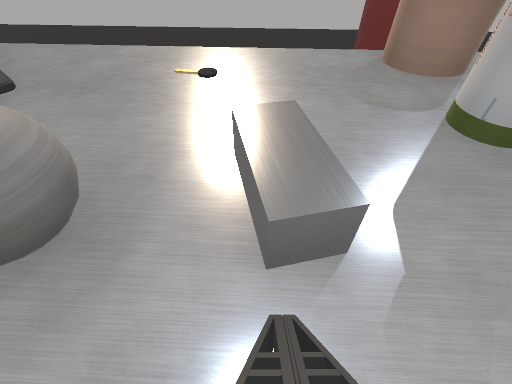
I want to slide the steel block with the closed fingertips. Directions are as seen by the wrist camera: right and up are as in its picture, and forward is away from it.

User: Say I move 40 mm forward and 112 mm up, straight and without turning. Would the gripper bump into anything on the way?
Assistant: Yes.

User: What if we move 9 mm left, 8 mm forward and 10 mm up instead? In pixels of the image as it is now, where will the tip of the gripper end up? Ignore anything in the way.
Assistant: (258, 292)
